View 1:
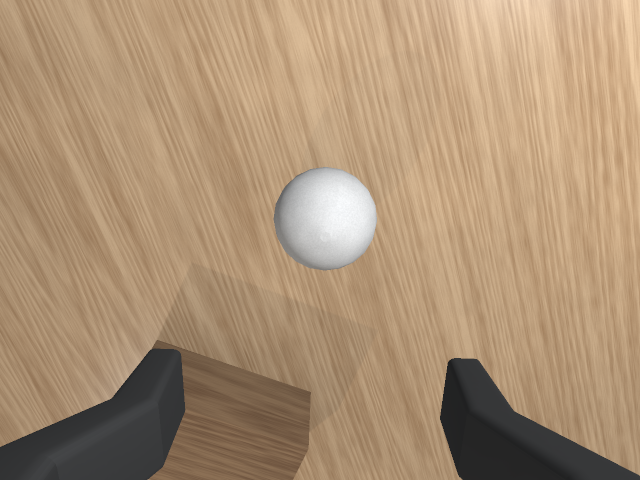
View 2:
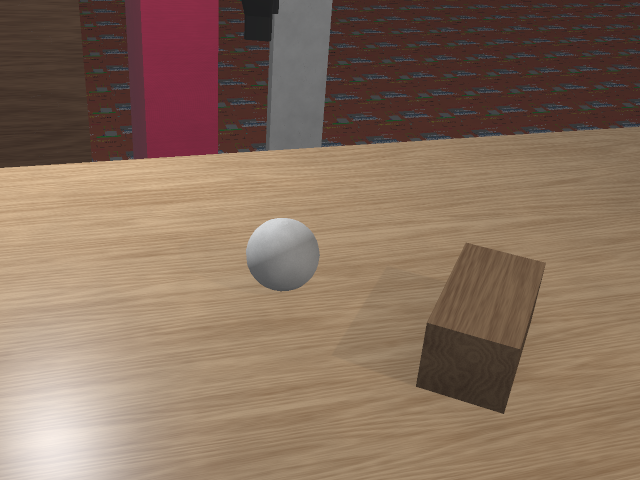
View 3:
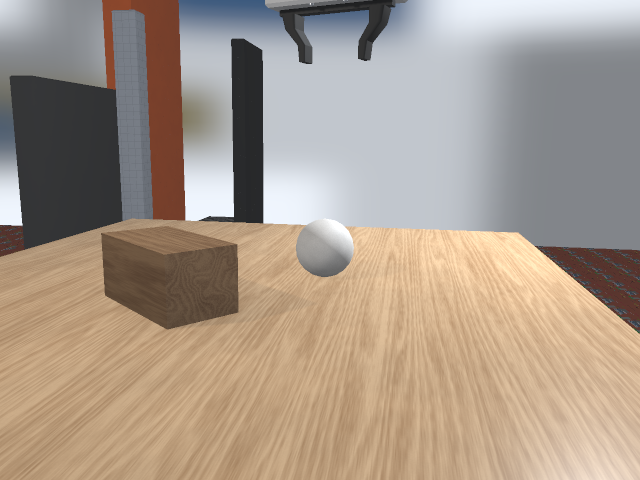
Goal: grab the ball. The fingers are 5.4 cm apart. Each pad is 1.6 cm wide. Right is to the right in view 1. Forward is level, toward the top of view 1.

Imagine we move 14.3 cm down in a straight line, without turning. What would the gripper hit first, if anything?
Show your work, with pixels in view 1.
Path of the gripper's tip: [313, 387] to [319, 197]
Height above the table: 20.2 cm to 5.9 cm
Nothing is in the way.
Answer: Nothing
